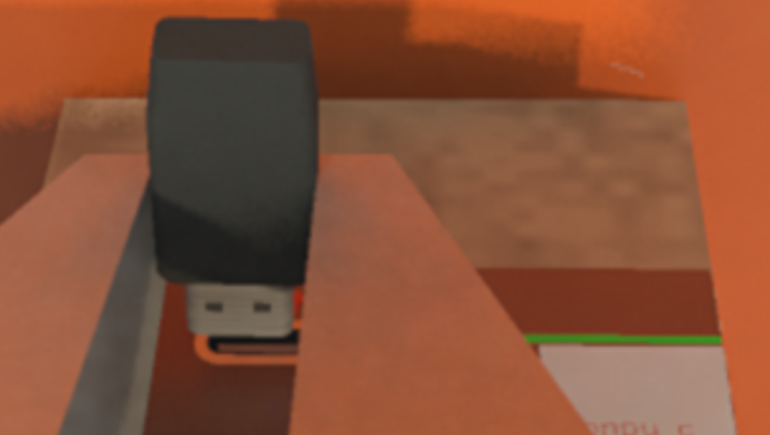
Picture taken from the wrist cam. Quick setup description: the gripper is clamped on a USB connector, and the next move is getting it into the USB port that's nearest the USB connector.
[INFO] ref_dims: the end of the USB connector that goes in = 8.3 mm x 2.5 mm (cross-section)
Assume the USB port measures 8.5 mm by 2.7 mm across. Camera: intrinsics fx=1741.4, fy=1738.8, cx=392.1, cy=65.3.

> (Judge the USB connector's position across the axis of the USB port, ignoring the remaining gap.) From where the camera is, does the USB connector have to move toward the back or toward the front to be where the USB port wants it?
back

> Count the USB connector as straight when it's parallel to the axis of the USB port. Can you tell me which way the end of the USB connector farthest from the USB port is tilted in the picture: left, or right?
Right

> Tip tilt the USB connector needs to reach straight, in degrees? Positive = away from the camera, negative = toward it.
+3°

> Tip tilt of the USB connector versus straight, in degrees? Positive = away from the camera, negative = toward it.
-3°

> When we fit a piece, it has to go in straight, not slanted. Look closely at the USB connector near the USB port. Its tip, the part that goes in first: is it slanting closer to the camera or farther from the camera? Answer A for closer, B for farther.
A

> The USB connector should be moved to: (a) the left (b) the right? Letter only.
b

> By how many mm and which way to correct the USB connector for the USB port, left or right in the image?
1 mm right

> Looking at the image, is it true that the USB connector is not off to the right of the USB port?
Yes
